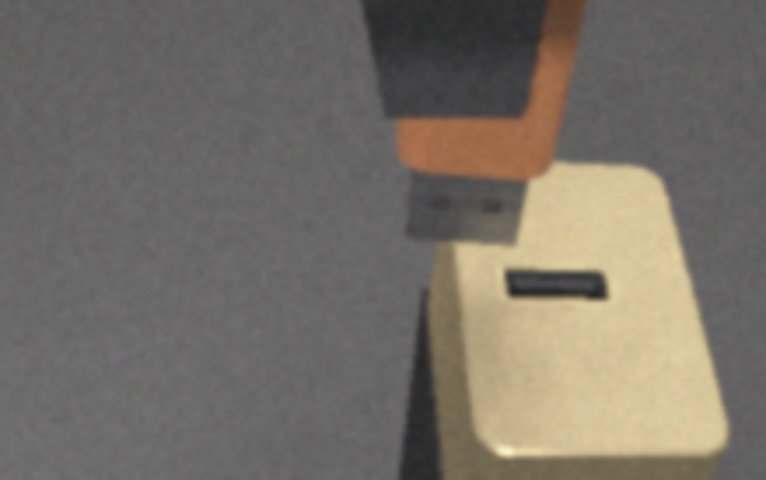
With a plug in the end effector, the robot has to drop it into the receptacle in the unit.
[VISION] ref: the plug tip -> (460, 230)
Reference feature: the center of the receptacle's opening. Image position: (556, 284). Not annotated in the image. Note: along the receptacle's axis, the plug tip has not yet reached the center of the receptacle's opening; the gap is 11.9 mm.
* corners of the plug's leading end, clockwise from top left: (405, 211), (515, 220), (516, 248), (404, 240)
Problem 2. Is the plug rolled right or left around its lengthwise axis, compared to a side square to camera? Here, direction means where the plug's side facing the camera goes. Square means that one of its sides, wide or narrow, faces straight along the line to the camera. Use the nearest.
right
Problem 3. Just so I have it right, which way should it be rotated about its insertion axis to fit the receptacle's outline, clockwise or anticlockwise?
Anticlockwise
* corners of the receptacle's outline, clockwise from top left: (502, 268), (604, 271), (611, 301), (506, 298)
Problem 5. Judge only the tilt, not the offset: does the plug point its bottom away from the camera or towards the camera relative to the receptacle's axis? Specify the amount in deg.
0°
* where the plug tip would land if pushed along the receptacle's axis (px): (449, 304)
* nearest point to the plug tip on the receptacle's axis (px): (574, 211)
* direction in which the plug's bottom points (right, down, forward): [-0.11, 0.58, 0.81]
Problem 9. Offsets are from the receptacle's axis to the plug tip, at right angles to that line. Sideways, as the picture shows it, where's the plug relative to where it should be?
Too far left
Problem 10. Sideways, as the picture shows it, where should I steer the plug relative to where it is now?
Further right
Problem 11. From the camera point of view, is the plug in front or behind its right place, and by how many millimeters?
In front, 6.6 mm
